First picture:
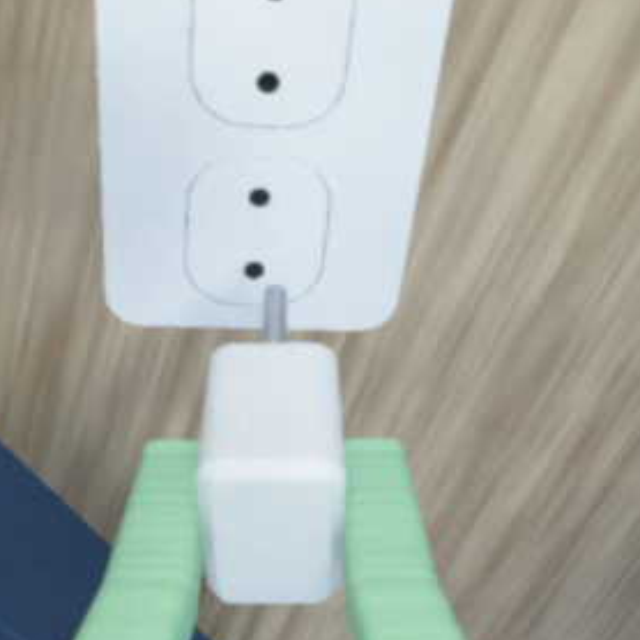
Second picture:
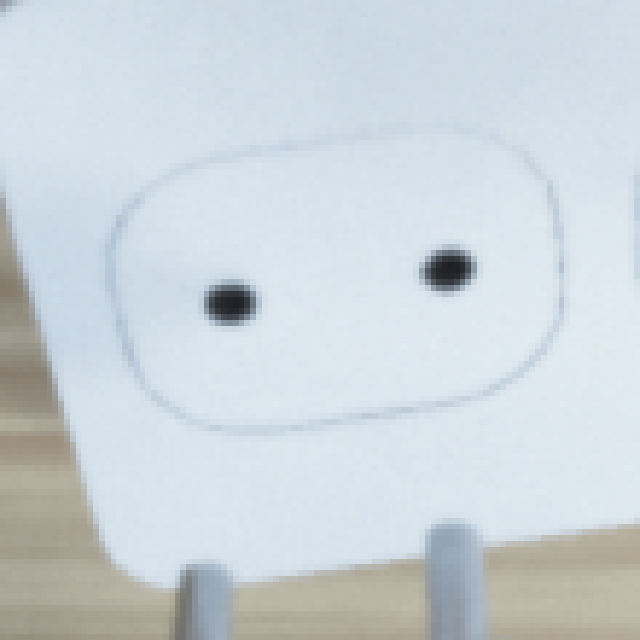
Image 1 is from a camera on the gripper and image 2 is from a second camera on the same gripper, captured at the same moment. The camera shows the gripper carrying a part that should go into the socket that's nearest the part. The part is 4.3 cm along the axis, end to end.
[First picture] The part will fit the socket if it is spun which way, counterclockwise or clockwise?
clockwise

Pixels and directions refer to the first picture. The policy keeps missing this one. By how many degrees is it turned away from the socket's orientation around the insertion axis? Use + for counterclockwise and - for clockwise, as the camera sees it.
5°

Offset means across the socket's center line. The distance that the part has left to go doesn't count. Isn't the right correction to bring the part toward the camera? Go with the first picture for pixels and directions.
Yes

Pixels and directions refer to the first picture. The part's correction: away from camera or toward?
Toward the camera.

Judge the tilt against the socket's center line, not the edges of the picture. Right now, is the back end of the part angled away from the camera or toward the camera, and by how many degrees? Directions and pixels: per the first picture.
Away from the camera, 4 degrees

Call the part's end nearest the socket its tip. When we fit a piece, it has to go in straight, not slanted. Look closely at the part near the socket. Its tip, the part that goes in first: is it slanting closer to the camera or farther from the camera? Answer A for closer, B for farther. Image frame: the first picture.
A

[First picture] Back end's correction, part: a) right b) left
a

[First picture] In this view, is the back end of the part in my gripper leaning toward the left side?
Yes

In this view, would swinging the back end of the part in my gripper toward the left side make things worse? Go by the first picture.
Yes

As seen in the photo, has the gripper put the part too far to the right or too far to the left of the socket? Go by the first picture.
It has put it too far to the right.
